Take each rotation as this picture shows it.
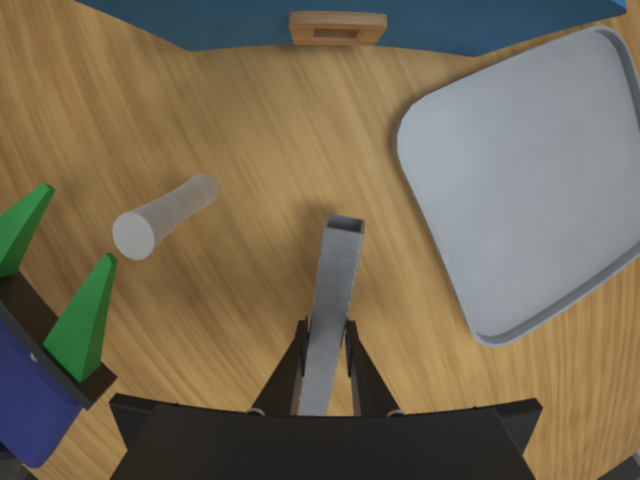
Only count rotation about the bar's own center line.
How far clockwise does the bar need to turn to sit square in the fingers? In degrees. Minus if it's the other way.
-7
